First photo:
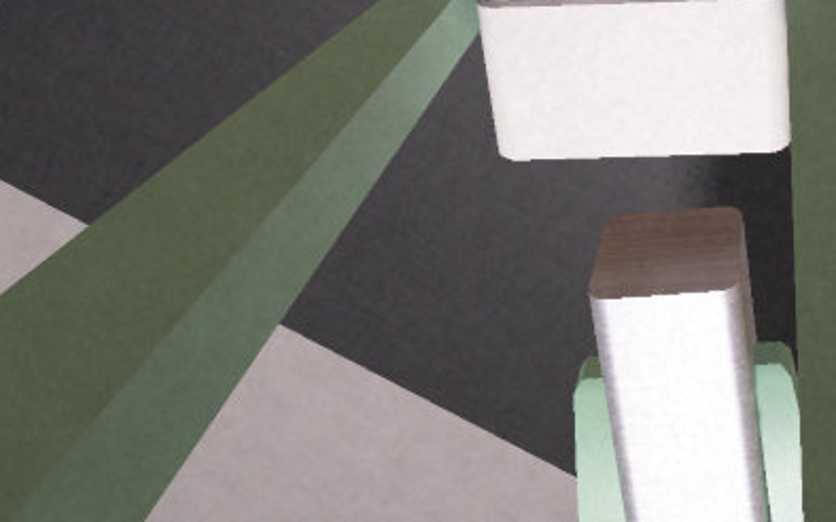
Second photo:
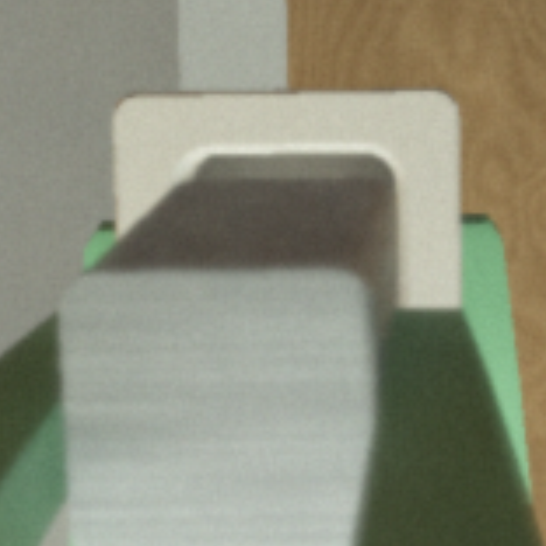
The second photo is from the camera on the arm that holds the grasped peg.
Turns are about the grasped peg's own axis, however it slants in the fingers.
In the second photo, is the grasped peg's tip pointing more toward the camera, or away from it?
away
